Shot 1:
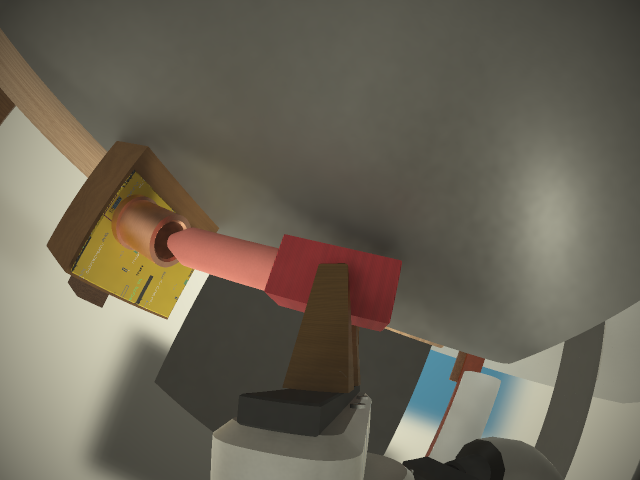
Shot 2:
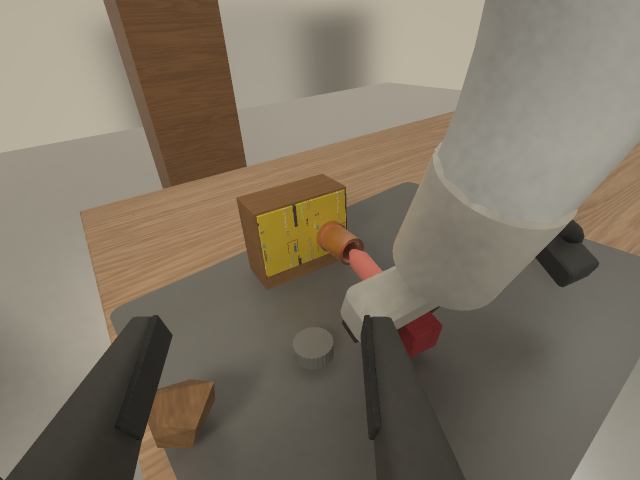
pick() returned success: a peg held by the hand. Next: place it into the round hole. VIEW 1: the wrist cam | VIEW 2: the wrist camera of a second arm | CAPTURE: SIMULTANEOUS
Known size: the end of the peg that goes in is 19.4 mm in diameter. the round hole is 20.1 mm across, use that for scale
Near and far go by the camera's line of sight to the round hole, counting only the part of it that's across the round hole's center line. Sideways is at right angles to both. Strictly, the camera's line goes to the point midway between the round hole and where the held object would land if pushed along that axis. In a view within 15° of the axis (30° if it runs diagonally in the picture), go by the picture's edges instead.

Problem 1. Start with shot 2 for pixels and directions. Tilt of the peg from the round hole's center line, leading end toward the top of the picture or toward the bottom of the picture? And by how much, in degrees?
Up, 11°
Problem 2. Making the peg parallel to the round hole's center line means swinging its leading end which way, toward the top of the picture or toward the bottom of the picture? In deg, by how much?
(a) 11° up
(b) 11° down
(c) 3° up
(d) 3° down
b
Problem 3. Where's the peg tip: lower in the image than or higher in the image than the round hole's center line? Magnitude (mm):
Higher, 0.2 mm
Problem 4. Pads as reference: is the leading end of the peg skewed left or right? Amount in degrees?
Right, 6°
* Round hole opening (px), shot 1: (171, 241)
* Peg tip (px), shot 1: (172, 241)
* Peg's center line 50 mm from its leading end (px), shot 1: (258, 266)
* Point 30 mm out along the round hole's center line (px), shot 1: (211, 261)
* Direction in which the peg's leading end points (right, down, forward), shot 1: [-0.96, -0.22, 0.17]
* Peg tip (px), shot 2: (352, 252)
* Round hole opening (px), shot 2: (352, 251)
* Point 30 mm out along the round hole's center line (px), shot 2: (371, 267)
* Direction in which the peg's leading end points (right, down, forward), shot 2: [-0.43, -0.58, 0.69]
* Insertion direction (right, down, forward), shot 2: [-0.52, -0.42, 0.75]
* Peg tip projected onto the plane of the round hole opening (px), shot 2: (352, 251)
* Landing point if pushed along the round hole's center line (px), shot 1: (171, 241)
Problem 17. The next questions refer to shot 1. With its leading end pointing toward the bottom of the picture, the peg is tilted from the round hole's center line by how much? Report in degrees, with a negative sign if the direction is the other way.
+8
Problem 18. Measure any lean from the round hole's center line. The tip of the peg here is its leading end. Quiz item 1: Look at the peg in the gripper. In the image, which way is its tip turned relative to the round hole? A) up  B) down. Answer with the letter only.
B
